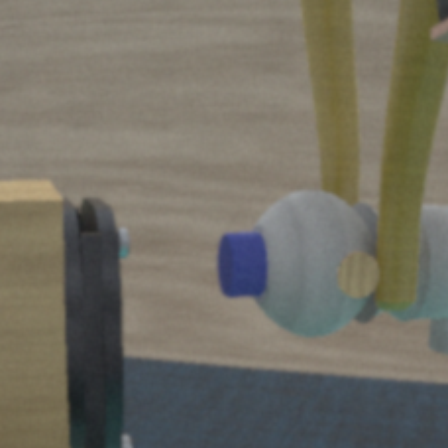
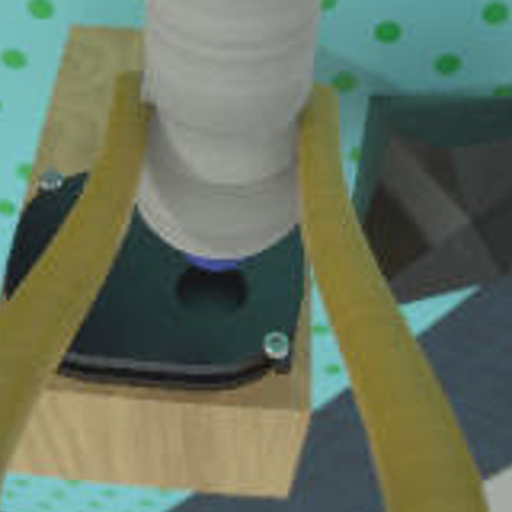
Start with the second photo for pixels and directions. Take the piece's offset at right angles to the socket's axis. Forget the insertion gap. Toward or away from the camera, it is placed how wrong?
Too much toward the camera
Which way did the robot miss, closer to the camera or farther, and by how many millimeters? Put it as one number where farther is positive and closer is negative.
-6.4 mm
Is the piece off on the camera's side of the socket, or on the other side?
the camera's side
